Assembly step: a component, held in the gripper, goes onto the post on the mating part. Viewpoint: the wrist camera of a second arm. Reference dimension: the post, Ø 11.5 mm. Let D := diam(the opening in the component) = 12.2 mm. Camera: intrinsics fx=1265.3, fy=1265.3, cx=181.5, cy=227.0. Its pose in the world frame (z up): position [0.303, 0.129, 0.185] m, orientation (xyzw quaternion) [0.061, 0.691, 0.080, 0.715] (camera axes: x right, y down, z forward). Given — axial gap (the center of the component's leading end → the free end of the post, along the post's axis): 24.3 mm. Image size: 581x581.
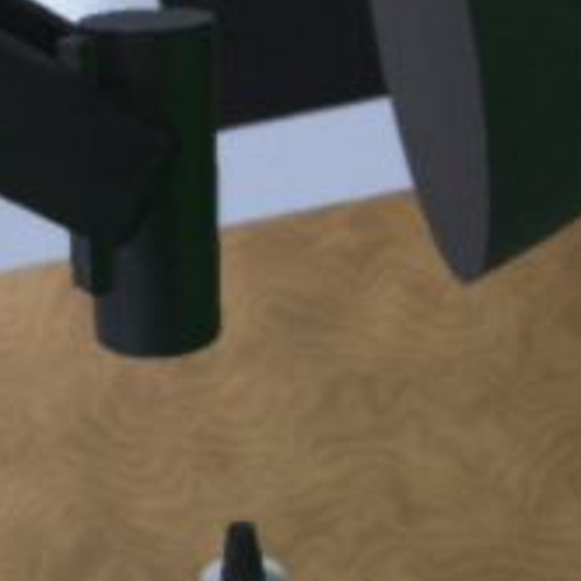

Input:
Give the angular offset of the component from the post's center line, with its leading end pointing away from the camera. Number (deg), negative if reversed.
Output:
0
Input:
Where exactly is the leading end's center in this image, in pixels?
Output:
(158, 333)
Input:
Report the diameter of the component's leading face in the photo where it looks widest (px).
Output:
127
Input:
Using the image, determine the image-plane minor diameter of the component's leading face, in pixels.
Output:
50
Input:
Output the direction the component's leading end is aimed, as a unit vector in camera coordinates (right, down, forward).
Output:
[0.03, 0.95, 0.32]
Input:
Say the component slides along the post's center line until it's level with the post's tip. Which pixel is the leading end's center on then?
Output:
(170, 515)
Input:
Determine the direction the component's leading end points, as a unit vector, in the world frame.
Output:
[0.29, 0.94, 0.17]
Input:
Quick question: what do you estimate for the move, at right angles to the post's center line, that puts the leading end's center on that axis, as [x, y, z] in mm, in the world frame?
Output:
[-3.3, 2.3, -8.2]
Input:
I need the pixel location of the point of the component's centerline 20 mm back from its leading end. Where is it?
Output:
(151, 167)
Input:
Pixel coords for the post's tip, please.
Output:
(240, 528)
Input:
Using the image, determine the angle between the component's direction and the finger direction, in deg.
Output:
60
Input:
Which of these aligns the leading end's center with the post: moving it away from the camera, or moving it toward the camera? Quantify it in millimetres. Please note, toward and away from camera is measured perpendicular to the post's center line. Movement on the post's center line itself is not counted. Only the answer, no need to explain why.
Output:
4 mm toward
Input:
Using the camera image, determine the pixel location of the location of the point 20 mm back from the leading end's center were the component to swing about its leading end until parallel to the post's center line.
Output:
(146, 168)
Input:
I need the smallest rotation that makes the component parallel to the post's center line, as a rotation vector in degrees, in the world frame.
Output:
[-1, 0, 0]
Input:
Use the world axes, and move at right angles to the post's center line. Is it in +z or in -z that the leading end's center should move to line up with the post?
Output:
-z
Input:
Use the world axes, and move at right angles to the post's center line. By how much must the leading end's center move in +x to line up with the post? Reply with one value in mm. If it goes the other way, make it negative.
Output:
-3
